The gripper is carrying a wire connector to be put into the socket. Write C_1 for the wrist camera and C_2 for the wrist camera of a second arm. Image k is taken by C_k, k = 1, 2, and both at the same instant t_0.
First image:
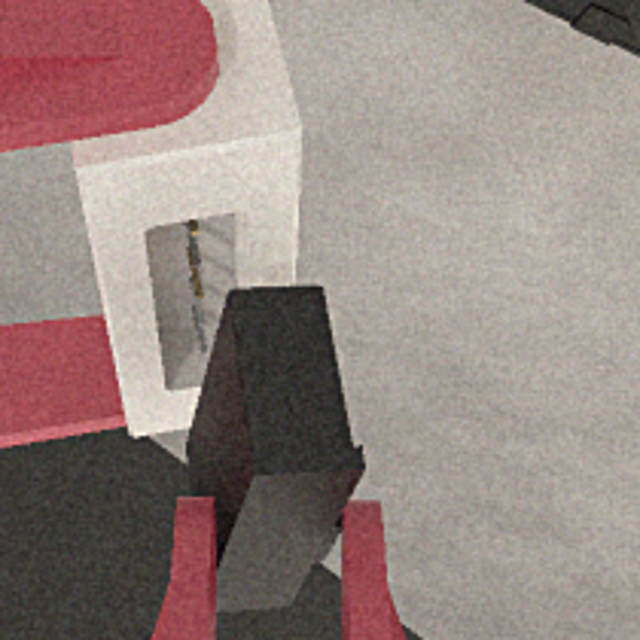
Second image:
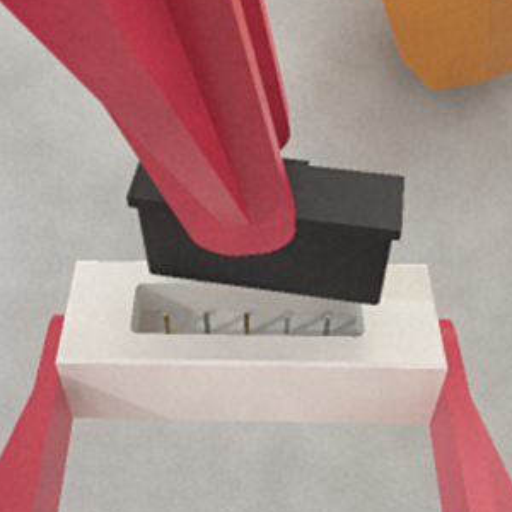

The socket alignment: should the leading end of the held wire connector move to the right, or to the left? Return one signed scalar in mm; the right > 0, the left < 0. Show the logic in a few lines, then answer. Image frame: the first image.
Leading end at [247, 372], socket at [203, 311]
Gap along the axis ≈ 6.0 mm
Pushed straight in, it lands at [235, 318]
Its miss has a component of 30.4 px to the right
Scale that way ≈ 10.38 px/mm
Offset = 30.4 / 10.38 = 2.9 mm
=> -2.9
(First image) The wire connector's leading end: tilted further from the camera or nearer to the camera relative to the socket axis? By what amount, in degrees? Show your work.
Leading end at [247, 372]
10 mm back along its center line: [262, 470]
If it were straight, that would be at [269, 470]
The difference has a component of 0.8 px nearer to the camera
At about 3.92 px/mm, that's 0.8 / 3.92 = 0.2 mm
Its back end leans asin(0.2 / 10) = 1° that way, so its leading end points further from the camera
=> 1° further
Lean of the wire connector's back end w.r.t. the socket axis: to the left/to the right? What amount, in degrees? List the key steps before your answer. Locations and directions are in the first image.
Leading end at [247, 372]
10 mm back along its center line: [262, 470]
If it were straight, that would be at [269, 470]
The difference has a component of 6.8 px to the left
At about 10.94 px/mm, that's 6.8 / 10.94 = 0.6 mm
Its back end leans asin(0.6 / 10) = 3° that way, so its leading end points to the right
=> 3° left
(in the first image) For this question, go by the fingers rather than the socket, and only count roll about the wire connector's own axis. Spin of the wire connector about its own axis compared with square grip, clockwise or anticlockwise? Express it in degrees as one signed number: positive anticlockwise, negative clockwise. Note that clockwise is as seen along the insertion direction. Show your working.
Across its leading end, its midline runs from [203, 374] to [291, 370]
Square in the fingers, that would run from [203, 378] to [292, 367]
So it's rolled about 10° clockwise
=> -10
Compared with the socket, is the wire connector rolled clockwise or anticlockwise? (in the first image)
clockwise
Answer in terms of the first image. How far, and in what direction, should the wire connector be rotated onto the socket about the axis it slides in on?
9 degrees counterclockwise
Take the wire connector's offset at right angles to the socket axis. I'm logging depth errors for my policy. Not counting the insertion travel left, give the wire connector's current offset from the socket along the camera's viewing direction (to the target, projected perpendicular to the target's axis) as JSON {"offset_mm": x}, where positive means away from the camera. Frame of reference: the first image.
{"offset_mm": 2.9}
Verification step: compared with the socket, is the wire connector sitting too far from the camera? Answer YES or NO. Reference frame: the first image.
YES
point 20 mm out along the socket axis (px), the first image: [243, 507]
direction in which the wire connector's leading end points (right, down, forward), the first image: [-0.11, -0.85, 0.51]
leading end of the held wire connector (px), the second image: [265, 266]
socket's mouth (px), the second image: [246, 308]
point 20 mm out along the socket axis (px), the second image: [246, 216]
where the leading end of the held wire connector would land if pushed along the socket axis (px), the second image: [264, 291]
